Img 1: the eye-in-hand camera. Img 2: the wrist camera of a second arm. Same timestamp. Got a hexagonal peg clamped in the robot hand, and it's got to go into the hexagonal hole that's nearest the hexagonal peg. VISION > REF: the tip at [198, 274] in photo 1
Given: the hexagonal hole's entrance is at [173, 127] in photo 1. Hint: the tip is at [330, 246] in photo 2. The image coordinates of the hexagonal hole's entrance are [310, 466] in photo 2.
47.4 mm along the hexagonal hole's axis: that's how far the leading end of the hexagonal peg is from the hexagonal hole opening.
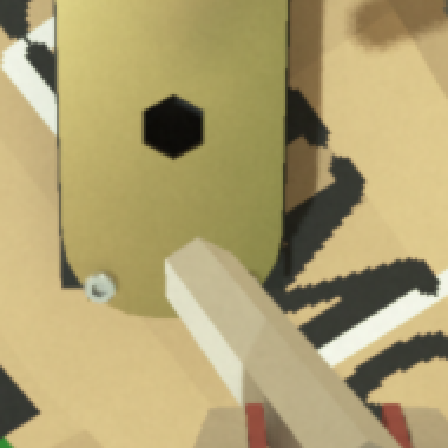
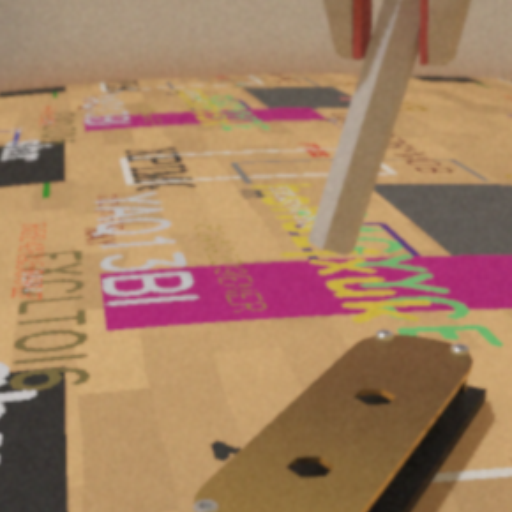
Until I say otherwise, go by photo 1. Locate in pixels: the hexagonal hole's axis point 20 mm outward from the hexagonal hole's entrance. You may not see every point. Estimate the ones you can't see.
[173, 182]
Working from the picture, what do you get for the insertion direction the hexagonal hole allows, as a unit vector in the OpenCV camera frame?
[0.00, -0.31, 0.95]
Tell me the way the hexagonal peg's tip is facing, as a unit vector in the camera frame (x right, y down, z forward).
[-0.24, -0.19, 0.95]
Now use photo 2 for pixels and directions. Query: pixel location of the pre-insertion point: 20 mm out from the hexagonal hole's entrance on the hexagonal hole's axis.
[312, 378]
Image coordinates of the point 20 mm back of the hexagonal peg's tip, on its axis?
[362, 146]
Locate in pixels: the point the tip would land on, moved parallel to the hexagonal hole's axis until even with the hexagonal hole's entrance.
[324, 468]
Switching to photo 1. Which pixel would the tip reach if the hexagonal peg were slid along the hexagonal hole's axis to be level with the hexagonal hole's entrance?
[193, 123]
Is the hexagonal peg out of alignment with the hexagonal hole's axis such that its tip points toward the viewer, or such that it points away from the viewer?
Away
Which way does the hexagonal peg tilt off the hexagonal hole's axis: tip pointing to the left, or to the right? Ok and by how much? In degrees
14 degrees left
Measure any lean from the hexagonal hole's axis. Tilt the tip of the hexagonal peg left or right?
Right
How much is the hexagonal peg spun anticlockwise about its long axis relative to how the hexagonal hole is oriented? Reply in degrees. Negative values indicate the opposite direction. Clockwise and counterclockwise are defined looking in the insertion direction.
0
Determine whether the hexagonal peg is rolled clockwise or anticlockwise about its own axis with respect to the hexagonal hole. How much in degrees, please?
0 degrees
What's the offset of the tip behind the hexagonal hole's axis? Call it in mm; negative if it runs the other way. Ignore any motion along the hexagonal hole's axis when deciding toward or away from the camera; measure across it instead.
-0.5
